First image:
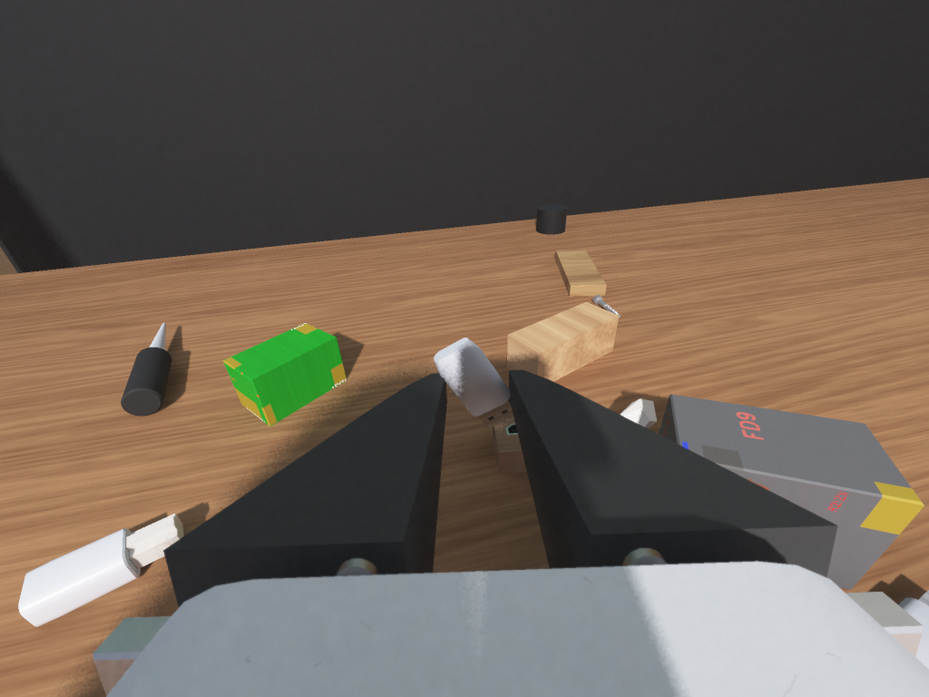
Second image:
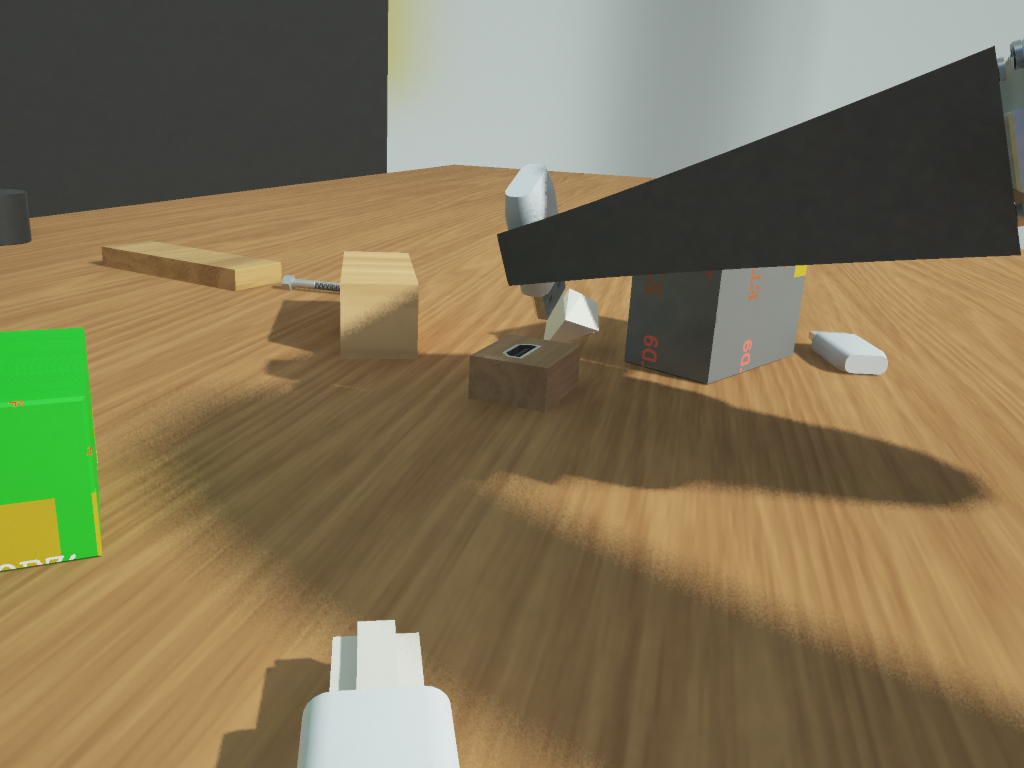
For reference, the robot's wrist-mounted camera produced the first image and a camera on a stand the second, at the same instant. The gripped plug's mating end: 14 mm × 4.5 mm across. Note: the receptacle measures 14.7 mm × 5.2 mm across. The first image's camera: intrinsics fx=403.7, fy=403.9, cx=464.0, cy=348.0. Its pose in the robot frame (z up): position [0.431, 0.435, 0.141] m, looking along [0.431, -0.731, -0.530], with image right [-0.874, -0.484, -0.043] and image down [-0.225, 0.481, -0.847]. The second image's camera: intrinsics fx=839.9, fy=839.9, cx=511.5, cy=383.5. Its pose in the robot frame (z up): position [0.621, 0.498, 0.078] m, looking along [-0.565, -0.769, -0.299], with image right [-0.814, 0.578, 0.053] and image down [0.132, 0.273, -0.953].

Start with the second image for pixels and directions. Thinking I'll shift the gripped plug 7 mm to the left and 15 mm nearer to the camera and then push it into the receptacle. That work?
No. That move goes the wrong way. Swing the gripped plug's upper end 12 deg to the right and 27 deg further from the camera, pivoting on its tip. Twist it 2 deg anticlockwise, as seen from its upper end. Move the gripped plug 7 mm to the left and 15 mm further from the camera. Then slide it straight in.
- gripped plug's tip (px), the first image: [502, 418]
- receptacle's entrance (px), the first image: [524, 428]
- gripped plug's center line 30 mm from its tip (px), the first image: [463, 365]
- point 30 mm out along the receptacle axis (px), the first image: [526, 374]
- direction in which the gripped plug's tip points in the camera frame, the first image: [0.53, 0.72, 0.44]
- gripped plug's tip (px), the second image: [549, 303]
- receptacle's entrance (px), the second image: [520, 350]
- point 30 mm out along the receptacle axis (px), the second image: [526, 248]
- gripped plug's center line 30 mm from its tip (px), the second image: [531, 209]
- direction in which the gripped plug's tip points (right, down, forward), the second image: [0.18, 0.71, 0.68]
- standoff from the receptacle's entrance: 18 mm
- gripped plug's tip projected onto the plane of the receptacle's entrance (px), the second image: [545, 366]
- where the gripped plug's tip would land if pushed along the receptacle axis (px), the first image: [502, 449]
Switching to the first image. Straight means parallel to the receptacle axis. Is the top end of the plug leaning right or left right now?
Left
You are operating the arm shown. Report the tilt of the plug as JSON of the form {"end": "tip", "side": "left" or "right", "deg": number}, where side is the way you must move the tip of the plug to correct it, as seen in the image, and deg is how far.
{"end": "tip", "side": "left", "deg": 29}
